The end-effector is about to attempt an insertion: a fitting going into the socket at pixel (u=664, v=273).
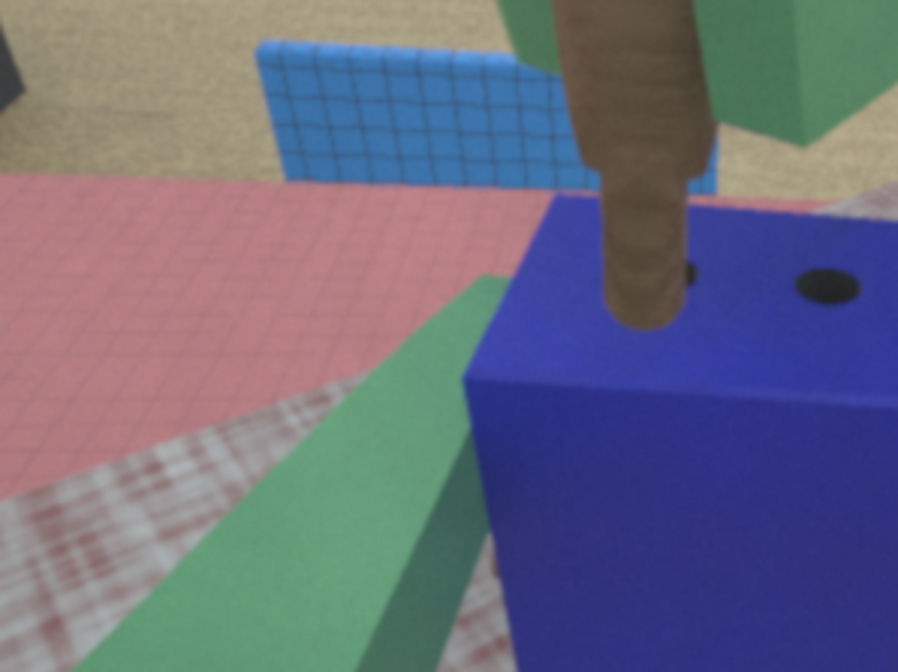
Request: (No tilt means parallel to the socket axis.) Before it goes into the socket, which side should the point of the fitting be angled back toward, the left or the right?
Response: It should be angled back toward the right.

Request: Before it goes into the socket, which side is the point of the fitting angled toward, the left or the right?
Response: It's angled toward the left.

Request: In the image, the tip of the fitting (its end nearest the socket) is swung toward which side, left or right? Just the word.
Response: left

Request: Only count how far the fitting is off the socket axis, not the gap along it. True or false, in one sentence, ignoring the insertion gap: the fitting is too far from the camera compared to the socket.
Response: False, it is not too far from the camera.

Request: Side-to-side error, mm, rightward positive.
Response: -1.9 mm

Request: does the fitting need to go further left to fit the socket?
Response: no

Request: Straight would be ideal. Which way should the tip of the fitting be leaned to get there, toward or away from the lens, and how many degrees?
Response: Toward the lens, 4°

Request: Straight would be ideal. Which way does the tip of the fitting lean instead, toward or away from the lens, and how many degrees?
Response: Away from the lens, 4°
